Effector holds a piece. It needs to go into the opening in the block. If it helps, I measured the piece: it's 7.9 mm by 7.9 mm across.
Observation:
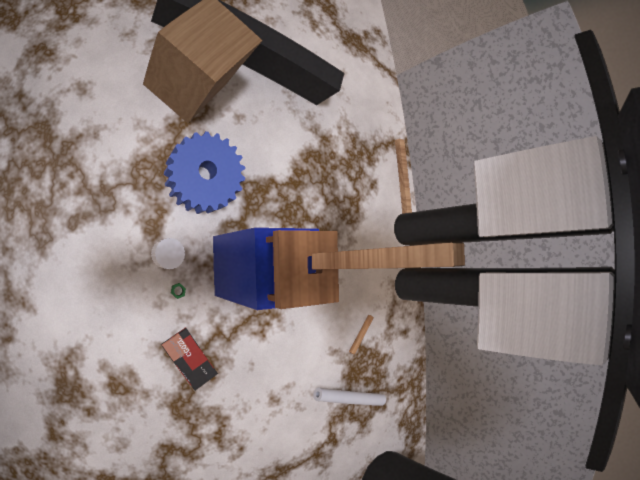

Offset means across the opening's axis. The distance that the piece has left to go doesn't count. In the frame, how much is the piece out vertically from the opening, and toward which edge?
2 mm, toward the top edge
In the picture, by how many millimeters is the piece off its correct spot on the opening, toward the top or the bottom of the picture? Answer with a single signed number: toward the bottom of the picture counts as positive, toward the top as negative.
-2 mm
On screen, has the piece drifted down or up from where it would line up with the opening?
Up
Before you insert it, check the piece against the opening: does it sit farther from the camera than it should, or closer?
Farther
